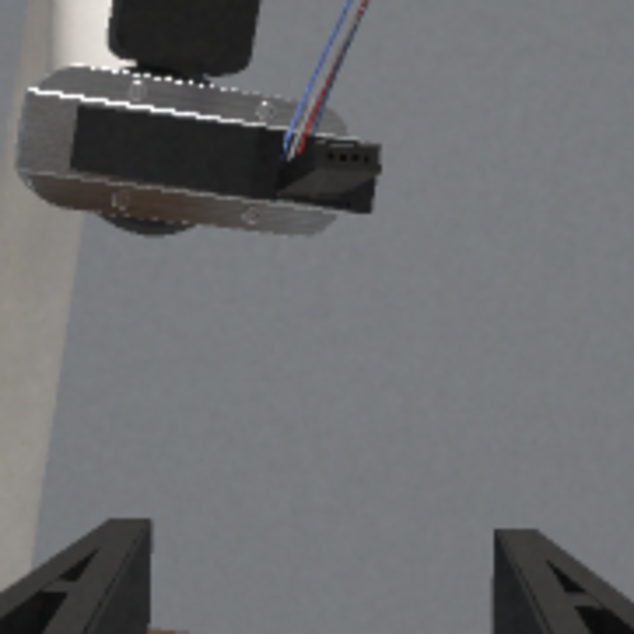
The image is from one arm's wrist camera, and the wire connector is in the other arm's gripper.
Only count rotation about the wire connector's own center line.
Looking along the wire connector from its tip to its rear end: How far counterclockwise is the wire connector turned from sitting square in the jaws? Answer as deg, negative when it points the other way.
5
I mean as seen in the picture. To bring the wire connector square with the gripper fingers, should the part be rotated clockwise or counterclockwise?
clockwise
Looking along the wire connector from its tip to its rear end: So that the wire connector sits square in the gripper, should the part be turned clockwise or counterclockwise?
clockwise
